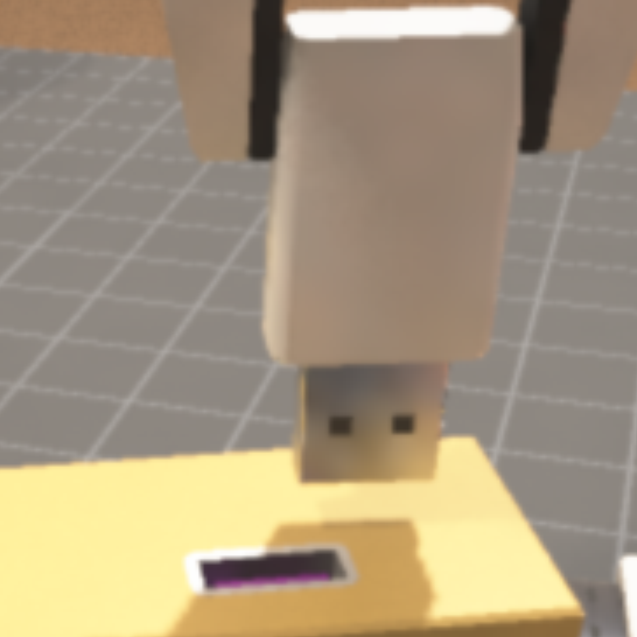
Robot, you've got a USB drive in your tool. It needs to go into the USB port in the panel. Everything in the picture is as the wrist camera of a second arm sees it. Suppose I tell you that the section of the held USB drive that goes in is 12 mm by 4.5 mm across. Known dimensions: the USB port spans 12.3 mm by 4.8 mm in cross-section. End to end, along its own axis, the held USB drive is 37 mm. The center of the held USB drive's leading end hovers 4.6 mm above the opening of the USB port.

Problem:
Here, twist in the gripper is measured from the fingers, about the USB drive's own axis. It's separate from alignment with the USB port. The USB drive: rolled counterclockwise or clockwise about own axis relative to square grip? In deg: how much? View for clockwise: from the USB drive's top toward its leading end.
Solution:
0.0°
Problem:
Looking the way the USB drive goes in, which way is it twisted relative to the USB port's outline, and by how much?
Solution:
Clockwise, 4.5°
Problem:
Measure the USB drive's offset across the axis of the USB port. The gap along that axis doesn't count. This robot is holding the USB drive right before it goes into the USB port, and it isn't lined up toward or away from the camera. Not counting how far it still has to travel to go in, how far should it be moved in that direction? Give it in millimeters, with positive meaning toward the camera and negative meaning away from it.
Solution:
+9 mm
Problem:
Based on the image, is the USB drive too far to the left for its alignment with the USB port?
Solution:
No
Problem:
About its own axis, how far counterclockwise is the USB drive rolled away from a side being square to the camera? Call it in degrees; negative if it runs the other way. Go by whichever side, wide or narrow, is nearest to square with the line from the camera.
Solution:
+11.5
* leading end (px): [362, 471]
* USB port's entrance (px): [271, 569]
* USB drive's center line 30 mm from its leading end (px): [393, 121]
